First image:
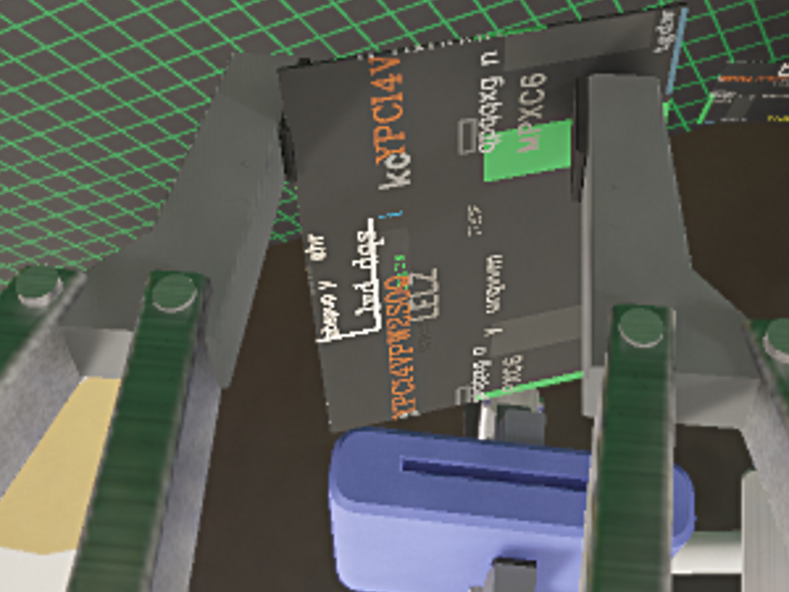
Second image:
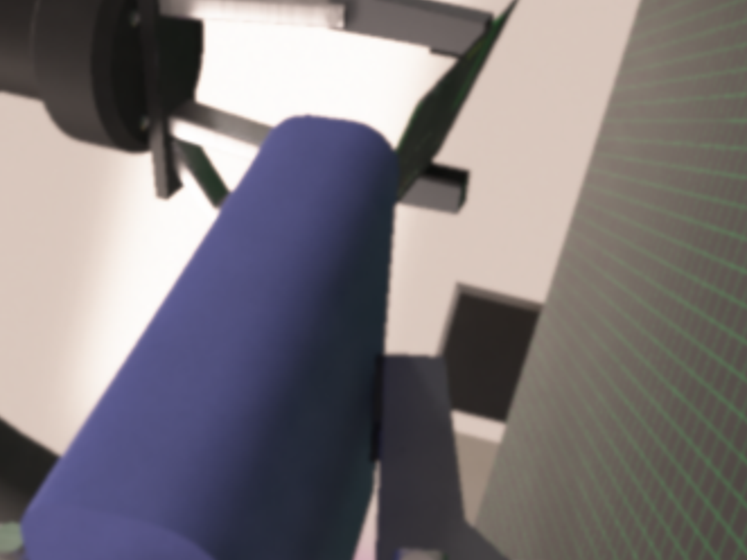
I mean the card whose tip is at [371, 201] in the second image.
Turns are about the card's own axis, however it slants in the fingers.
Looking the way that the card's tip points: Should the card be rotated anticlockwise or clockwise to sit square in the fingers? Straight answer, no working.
clockwise
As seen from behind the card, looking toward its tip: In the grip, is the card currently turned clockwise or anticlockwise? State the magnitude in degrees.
19 deg anticlockwise
